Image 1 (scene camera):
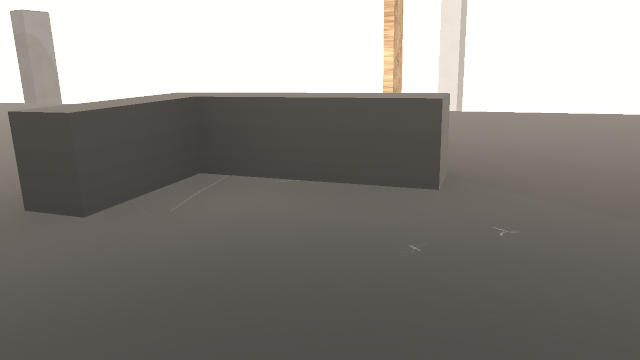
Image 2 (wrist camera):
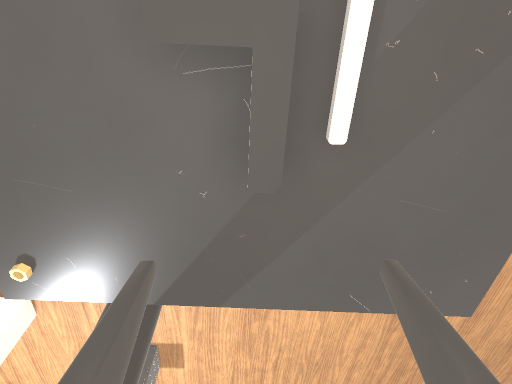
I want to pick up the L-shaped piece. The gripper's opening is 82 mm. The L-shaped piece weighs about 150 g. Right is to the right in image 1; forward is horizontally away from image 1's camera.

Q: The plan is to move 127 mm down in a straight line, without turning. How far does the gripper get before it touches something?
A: All the way
